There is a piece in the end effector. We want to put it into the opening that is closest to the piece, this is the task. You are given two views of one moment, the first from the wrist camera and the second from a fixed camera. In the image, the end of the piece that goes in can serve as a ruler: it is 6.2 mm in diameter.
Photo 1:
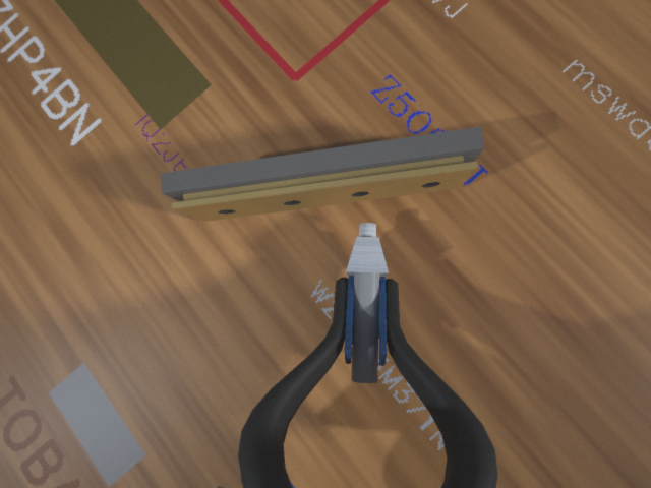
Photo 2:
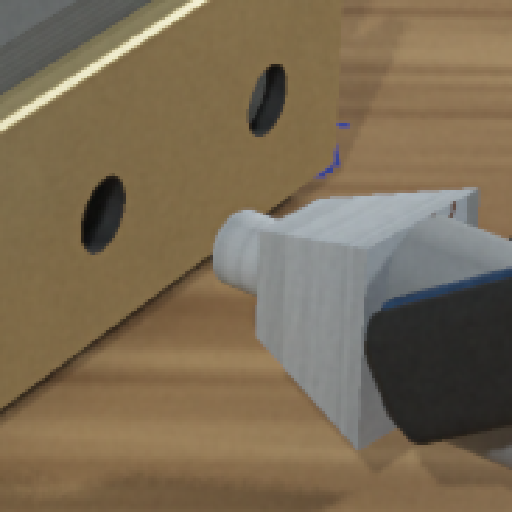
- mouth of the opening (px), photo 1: [360, 194]
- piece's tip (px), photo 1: [367, 224]
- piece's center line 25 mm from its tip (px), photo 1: [366, 293]
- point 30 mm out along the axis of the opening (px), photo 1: [369, 275]
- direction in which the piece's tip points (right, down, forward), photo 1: [0.04, -0.99, 0.15]
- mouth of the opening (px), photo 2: [103, 214]
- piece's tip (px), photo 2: [235, 246]
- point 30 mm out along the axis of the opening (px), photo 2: [429, 323]
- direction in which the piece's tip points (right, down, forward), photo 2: [-0.76, -0.24, 0.60]
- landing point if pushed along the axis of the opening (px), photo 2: [113, 205]
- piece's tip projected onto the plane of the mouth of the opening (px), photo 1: [364, 193]
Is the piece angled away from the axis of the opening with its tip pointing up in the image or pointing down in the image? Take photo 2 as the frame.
up
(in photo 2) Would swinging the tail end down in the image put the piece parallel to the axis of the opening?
no
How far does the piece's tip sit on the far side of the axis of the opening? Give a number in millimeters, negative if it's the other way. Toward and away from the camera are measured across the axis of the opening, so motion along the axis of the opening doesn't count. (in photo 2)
1
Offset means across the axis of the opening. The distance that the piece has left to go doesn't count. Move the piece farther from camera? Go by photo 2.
No
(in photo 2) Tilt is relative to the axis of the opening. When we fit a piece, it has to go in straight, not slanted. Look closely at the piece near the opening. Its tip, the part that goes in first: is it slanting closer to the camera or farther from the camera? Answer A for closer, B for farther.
B
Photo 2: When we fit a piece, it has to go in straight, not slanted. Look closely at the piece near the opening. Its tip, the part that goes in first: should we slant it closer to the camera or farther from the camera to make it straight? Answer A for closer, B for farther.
A
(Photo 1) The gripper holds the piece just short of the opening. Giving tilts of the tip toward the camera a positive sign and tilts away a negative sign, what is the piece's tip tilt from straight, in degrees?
-2°
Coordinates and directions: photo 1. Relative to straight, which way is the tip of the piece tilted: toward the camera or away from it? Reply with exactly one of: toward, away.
away
